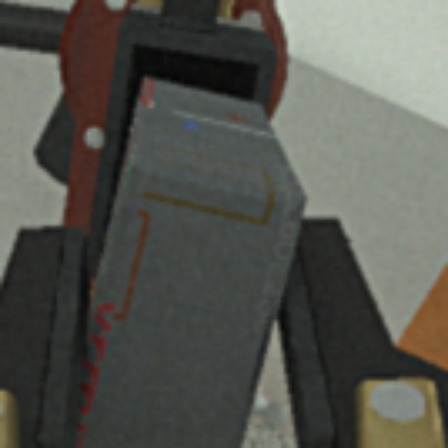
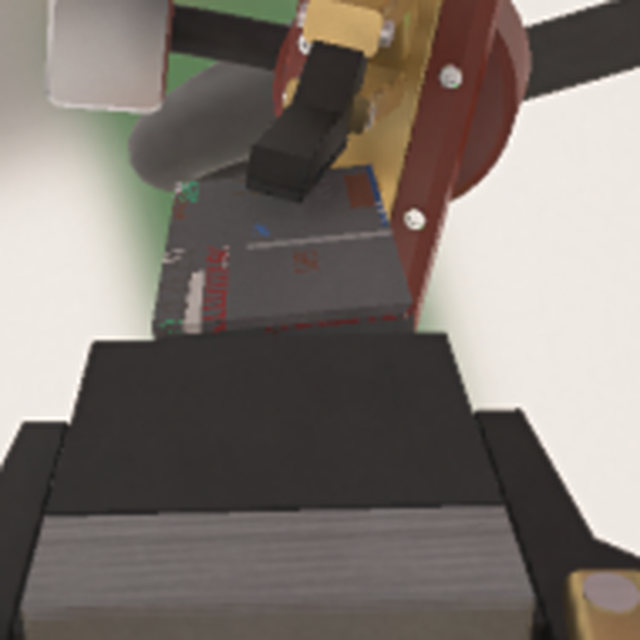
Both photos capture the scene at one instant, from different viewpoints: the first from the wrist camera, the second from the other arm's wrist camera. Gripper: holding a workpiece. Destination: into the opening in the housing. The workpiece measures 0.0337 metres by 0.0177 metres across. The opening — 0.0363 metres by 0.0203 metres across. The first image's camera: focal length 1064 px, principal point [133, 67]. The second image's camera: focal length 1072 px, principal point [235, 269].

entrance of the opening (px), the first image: [177, 165]
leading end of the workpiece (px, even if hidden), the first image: [175, 198]
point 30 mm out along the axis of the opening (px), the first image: [176, 217]
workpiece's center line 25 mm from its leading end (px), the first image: [177, 250]
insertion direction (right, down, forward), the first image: [0.05, -0.14, 0.99]
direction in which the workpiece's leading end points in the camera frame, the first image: [0.03, -0.14, 0.99]
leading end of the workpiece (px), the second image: [287, 377]
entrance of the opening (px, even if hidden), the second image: [270, 426]
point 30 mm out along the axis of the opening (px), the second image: [267, 309]
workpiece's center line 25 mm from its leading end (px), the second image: [282, 292]
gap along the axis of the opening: 11 mm
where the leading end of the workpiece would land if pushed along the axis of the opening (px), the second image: [290, 427]
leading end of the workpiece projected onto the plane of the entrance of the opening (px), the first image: [176, 180]
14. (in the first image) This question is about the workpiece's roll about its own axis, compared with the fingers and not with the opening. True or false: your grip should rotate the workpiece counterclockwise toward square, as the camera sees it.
True
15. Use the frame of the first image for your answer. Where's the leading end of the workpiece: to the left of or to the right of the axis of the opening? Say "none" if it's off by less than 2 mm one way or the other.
none
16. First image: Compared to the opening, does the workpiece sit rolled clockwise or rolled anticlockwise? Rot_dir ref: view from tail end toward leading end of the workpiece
clockwise
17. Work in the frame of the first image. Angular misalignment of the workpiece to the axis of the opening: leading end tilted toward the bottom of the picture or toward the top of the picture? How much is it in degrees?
0°
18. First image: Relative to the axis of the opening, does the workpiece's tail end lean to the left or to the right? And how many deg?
1° right
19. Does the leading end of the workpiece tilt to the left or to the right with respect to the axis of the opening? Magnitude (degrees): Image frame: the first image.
1° left
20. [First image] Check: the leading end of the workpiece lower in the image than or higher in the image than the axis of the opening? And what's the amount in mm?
2 mm lower
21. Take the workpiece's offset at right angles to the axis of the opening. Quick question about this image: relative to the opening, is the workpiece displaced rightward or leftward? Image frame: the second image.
It's displaced rightward.
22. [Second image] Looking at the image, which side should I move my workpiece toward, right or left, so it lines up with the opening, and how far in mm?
Left, 2 mm
